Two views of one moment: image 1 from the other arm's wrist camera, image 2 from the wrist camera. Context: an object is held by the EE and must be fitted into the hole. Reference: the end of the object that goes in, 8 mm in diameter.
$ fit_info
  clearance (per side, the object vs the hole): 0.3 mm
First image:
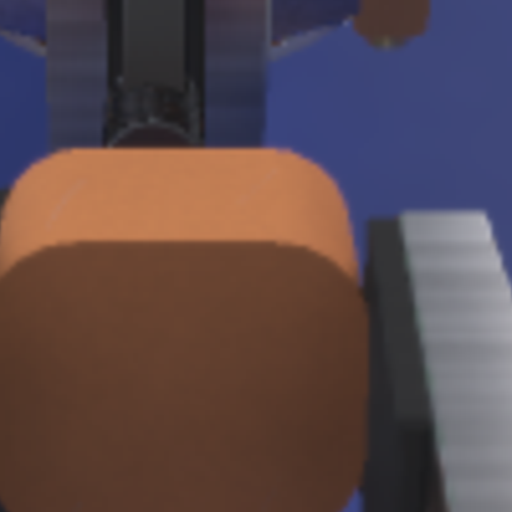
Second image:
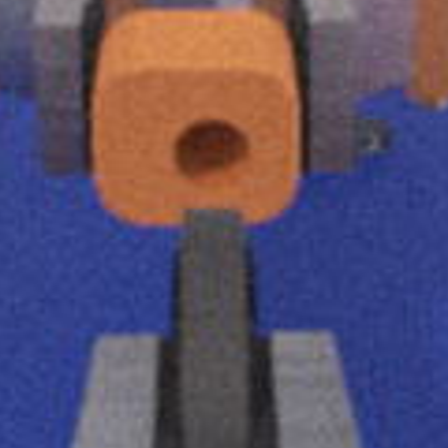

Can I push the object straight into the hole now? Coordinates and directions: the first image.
Yes. It's lined up and straight, so slide it straight in.
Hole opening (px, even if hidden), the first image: (148, 297)
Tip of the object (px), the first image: (152, 171)
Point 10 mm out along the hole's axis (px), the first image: (150, 239)
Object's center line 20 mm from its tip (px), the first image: (154, 88)
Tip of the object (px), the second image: (213, 260)
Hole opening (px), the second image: (212, 155)
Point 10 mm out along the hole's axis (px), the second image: (212, 197)
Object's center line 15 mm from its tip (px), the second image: (214, 344)
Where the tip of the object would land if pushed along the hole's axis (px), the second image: (211, 155)
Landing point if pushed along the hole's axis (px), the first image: (149, 297)
